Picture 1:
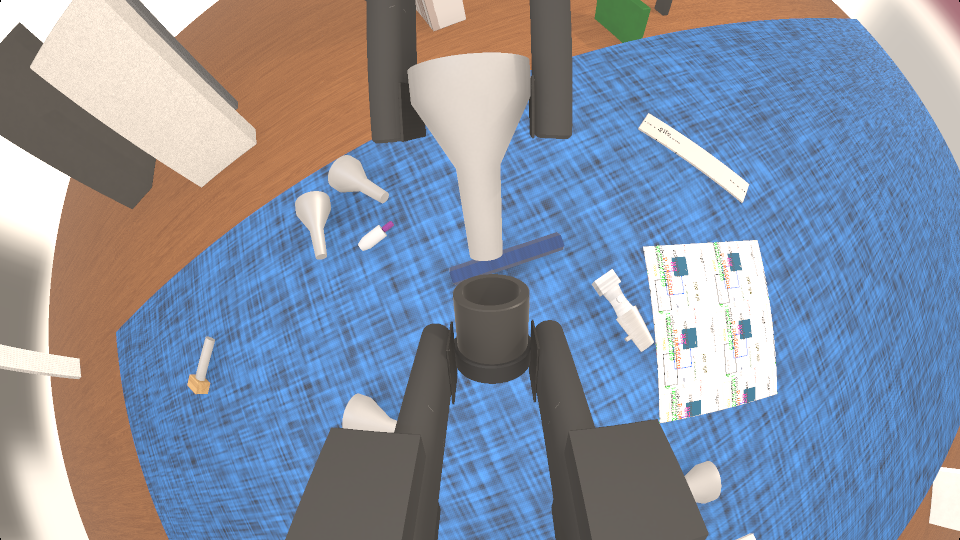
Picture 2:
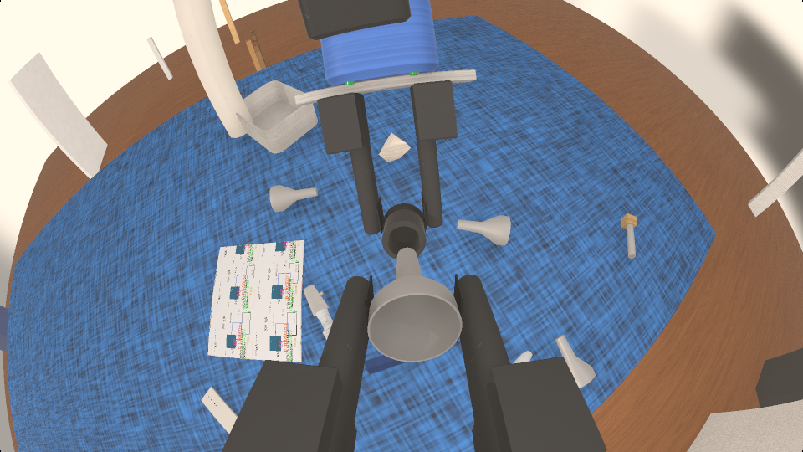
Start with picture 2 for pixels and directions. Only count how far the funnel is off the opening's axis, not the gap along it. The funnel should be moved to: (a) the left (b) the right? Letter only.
a
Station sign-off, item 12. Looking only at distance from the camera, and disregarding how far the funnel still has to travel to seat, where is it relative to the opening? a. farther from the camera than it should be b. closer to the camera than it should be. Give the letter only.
a
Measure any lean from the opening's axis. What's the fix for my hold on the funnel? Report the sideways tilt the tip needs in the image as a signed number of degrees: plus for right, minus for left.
3°
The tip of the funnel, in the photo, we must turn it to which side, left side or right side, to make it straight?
right
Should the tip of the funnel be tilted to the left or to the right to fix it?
The tip should be tilted to the right.
